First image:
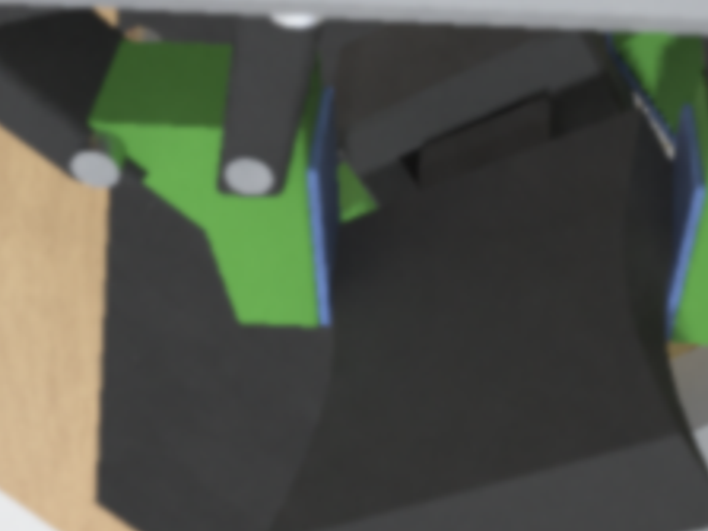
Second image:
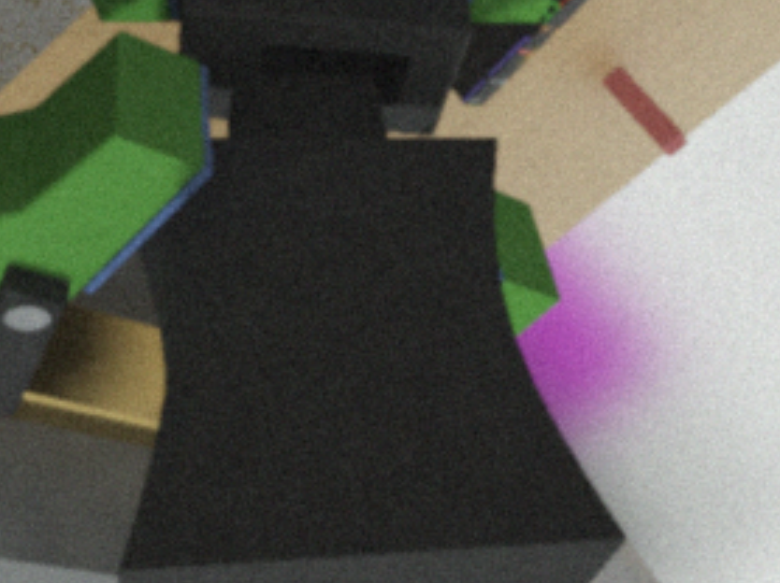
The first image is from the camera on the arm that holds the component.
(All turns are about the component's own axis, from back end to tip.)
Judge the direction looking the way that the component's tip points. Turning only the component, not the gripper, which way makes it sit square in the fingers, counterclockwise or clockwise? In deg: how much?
29.7° clockwise
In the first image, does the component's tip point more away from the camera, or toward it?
away
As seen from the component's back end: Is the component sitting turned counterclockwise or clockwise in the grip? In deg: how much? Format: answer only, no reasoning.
29.7° counterclockwise
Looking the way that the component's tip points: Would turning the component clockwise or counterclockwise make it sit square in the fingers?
clockwise
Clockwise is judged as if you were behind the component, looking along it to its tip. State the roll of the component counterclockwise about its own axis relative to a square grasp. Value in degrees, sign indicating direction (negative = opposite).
29.7
